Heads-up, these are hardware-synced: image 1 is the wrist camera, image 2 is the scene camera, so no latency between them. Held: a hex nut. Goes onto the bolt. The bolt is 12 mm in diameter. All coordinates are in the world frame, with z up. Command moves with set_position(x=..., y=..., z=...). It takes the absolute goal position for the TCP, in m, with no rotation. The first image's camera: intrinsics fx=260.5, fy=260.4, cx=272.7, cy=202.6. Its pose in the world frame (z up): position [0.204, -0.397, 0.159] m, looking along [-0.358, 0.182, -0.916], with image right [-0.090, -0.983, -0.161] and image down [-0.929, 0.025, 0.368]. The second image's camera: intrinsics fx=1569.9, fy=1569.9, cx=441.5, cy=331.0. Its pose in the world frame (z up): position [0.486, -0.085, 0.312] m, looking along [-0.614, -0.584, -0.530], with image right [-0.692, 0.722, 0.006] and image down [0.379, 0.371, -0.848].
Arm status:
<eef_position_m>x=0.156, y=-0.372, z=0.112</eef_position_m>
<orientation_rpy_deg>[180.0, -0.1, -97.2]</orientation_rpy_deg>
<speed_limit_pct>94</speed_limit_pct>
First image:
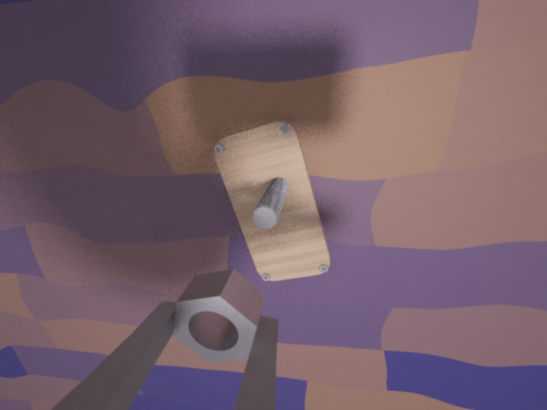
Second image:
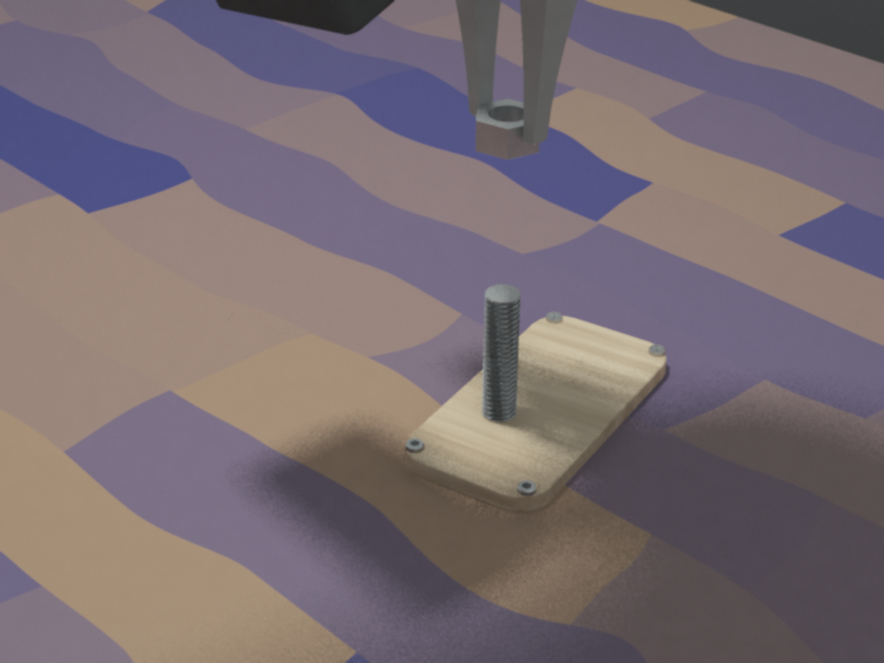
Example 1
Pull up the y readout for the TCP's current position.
-0.372
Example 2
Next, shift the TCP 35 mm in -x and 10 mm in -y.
set_position(x=0.121, y=-0.382, z=0.112)
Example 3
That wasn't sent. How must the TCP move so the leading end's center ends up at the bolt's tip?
set_position(x=0.156, y=-0.372, z=0.059)
